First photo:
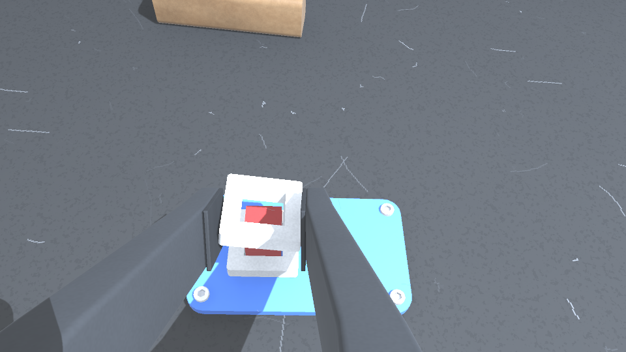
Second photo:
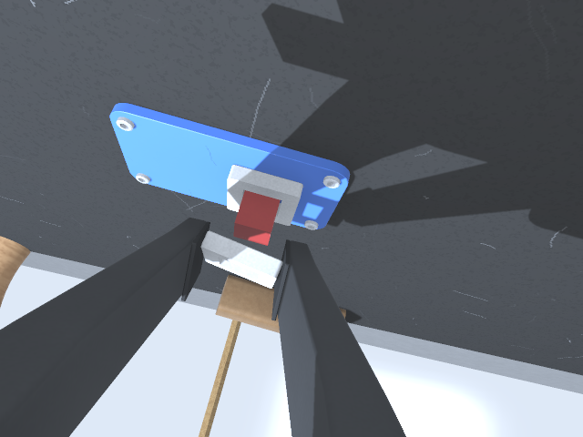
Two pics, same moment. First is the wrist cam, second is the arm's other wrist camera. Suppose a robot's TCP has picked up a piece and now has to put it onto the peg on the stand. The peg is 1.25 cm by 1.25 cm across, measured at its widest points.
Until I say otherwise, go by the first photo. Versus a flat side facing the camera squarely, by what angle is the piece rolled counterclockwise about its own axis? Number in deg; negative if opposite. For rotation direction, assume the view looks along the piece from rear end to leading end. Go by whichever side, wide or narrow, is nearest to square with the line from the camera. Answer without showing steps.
4
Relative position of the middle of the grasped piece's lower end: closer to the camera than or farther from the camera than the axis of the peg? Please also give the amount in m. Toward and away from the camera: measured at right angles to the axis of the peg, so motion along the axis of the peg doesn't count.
Closer, 0.0034 m
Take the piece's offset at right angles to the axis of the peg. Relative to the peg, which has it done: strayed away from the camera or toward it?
toward
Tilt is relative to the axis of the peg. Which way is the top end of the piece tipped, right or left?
It's tipped right.
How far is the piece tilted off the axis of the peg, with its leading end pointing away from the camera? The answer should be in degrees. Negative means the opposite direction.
-7
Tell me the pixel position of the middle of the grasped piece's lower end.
[261, 217]
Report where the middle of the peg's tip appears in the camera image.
[263, 221]
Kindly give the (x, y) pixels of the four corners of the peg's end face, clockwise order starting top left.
[246, 205], [282, 206], [280, 238], [243, 237]
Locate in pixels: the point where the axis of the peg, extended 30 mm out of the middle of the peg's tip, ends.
[259, 168]
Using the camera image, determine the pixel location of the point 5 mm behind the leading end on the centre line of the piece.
[263, 207]
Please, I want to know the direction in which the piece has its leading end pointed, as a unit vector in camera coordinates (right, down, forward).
[-0.18, 0.68, 0.71]
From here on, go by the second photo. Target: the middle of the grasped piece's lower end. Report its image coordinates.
[245, 253]
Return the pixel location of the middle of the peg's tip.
[251, 234]
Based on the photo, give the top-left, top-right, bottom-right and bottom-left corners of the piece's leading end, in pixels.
[207, 229], [283, 261], [277, 274], [212, 247]
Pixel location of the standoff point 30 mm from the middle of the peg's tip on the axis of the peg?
[226, 319]
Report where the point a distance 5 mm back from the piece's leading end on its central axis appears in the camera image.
[239, 267]
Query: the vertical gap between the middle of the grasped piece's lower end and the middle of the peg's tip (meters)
0.0084 m
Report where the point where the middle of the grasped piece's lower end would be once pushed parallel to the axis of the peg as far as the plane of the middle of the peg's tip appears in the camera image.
[252, 231]
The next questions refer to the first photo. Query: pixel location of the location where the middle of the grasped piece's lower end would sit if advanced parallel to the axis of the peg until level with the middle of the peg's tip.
[262, 230]
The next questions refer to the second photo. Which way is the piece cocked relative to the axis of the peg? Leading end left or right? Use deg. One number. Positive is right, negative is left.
7
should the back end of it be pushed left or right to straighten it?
right
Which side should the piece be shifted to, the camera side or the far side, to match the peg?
The far side, 3.4 mm.
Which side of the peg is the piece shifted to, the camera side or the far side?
The camera side, 3.4 mm.
